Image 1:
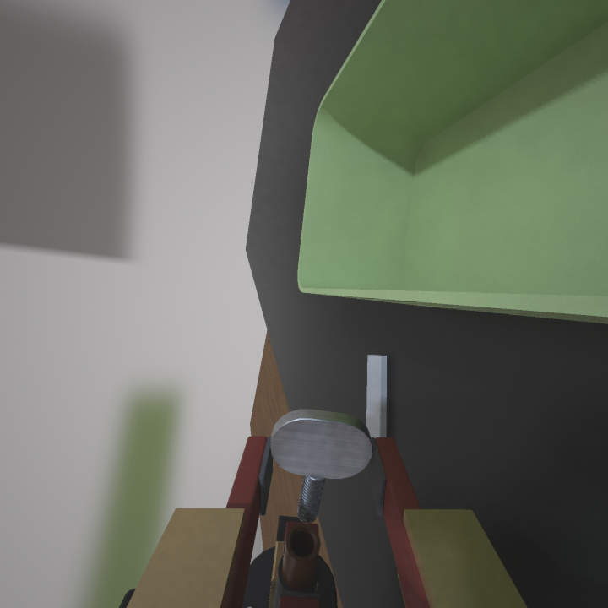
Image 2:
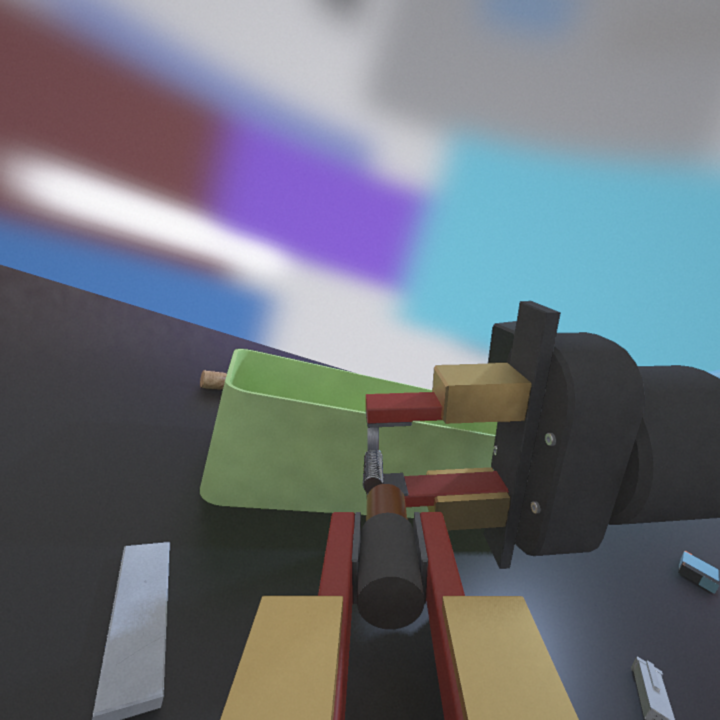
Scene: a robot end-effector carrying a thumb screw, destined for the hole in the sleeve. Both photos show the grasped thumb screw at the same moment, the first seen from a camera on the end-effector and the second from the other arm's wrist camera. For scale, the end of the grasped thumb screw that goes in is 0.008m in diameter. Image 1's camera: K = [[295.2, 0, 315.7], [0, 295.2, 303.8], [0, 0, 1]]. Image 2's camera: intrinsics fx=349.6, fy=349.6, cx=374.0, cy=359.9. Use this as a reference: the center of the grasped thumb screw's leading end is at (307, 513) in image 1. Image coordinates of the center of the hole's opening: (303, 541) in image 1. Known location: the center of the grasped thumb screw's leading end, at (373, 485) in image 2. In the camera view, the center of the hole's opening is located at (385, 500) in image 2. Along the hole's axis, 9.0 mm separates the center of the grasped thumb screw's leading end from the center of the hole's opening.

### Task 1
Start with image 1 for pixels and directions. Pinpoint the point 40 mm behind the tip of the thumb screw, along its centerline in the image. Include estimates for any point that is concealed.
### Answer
(324, 429)

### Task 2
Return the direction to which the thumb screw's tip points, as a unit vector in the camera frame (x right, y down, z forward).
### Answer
[-0.16, 0.93, 0.32]

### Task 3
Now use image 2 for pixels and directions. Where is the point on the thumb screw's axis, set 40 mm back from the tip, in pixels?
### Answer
(373, 438)

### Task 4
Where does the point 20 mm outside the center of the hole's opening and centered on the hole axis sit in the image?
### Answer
(384, 468)

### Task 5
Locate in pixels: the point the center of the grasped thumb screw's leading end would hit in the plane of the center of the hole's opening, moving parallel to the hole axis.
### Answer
(373, 501)

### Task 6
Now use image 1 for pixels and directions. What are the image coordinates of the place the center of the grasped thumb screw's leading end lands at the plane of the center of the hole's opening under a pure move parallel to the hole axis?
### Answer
(304, 529)

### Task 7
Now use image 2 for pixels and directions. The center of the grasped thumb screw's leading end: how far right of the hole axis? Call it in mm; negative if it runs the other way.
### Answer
-4

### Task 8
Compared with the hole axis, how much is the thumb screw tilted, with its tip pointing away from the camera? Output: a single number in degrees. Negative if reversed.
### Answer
-2

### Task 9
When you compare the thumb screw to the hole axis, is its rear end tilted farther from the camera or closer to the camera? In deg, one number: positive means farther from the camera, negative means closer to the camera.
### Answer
+2

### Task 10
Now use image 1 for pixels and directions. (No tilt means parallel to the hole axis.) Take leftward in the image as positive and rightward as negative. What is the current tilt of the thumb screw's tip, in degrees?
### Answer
2°

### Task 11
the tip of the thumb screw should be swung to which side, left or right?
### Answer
right
